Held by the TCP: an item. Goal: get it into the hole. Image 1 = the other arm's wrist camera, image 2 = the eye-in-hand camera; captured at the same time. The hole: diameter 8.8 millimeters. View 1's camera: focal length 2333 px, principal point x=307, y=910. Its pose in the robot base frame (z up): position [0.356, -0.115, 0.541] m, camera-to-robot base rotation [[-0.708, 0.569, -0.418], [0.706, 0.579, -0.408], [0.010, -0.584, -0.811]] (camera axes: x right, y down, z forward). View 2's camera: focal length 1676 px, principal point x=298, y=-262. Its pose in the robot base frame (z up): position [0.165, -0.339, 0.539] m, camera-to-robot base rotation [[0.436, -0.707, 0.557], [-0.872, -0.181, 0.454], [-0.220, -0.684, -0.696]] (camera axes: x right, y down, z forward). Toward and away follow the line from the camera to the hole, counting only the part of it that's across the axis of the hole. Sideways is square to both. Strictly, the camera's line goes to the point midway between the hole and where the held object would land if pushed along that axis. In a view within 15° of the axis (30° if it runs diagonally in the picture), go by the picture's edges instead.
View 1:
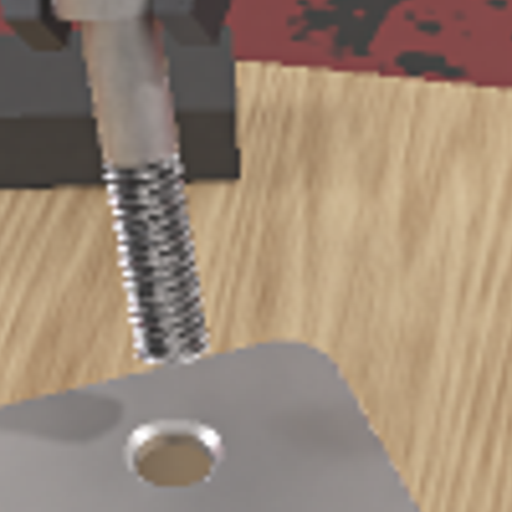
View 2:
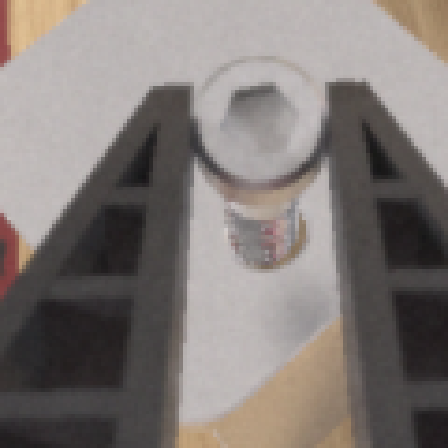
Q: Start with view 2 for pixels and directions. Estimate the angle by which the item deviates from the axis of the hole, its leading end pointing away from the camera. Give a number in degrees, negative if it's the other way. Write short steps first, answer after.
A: Leading end at x=261, y=230
30 mm back along its center line: x=260, y=157
If it were straight, that would be at x=189, y=83
The difference has a component of 86.7 px towards the camera
At about 8.64 px/mm, that's 86.7 / 8.64 = 10.0 mm
Its top leans asin(10.0 / 30) = 19° that way, so its leading end points away from the camera
=> 19
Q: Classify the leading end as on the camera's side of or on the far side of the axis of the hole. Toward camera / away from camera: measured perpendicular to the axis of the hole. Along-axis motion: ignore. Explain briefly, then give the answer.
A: View 2: leading end at x=261, y=230, hole at x=268, y=229
View 1: leading end at x=173, y=352, hole at x=173, y=453
Let g be the gap along the axis, d the offset away from view 2's camera, and s the offset to the right in view 2
s ≈ -0.7 mm
In view 2 it looks 0.3 mm out along the axis: 0.52 g + 0.86 d = 0.3
In view 1 it looks 10.5 mm out along the axis: 0.73 g - 0.68 d - 0.02 s = 10.5
Solving: g = 9.4 mm, d = -5.3 mm
=> camera's side
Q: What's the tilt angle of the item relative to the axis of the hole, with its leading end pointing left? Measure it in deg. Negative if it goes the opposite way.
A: 6
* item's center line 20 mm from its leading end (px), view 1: x=143, y=165
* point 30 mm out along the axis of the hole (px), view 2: x=201, y=91
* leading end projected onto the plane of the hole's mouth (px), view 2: x=281, y=269
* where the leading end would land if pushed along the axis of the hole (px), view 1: x=176, y=418
